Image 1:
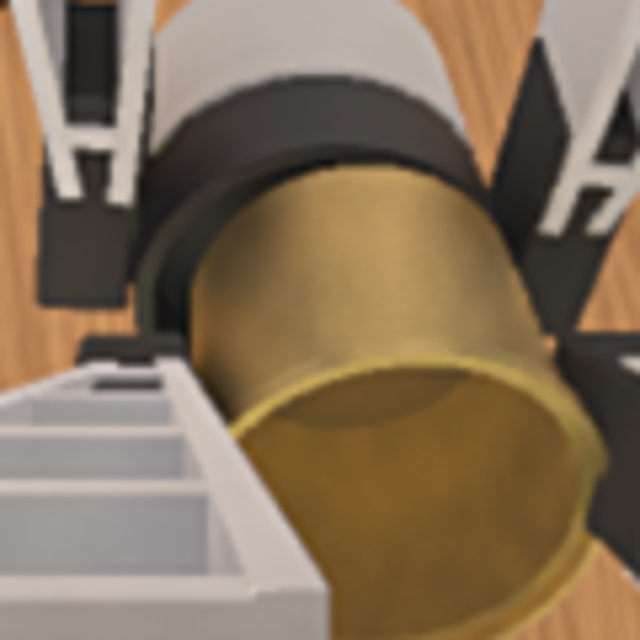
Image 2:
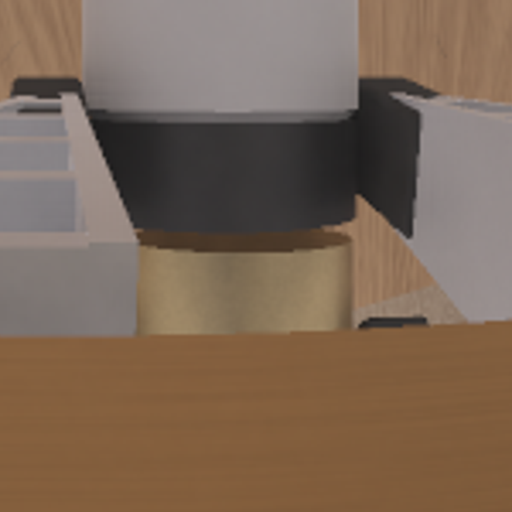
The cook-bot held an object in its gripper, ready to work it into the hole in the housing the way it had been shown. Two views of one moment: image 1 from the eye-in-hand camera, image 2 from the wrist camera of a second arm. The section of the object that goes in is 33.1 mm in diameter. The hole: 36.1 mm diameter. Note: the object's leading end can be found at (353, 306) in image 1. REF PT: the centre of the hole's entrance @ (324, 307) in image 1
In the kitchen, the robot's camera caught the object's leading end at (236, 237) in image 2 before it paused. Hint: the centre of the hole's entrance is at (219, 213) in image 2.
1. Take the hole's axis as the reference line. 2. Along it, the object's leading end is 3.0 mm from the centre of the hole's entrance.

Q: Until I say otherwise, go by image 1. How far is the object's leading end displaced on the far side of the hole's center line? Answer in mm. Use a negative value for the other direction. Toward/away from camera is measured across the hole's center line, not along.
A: -1.9
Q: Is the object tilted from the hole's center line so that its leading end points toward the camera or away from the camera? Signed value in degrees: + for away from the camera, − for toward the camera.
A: +1
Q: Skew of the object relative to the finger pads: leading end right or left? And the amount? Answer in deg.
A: 0°
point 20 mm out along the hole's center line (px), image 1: (347, 438)
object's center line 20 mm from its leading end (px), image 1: (380, 436)
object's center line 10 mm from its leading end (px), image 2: (235, 306)
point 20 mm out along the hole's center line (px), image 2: (215, 348)
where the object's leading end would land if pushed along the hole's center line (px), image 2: (237, 216)
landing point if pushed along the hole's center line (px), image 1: (349, 288)
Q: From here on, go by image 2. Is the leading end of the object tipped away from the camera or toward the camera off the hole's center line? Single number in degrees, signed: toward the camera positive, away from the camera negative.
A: -1
